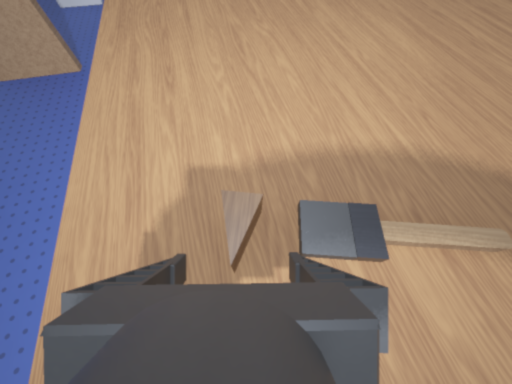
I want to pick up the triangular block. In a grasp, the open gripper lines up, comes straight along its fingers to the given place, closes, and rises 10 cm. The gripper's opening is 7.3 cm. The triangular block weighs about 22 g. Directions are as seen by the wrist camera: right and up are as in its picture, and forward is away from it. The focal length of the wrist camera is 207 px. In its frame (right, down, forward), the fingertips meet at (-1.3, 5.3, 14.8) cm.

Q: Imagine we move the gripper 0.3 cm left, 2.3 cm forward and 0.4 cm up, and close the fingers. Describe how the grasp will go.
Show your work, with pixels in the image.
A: Open fingertips: (192, 251) and (280, 250)
Their height above the table: 1.2 cm
Way in: clear.
The fingers overlap it by 2.9 cm from their tips.
Width at the pads: 1.3 cm
Once gripped, the pads press on it about 15° from head-on.
Weight: about 22 g
Center of mass: (239, 222)
The pads can hold that.
Answer: It's held firmly, and lifts cleanly.

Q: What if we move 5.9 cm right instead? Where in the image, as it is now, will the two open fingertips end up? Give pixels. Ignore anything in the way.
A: (269, 266) and (370, 265)

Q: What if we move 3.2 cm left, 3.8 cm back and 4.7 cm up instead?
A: (103, 204) and (241, 203)
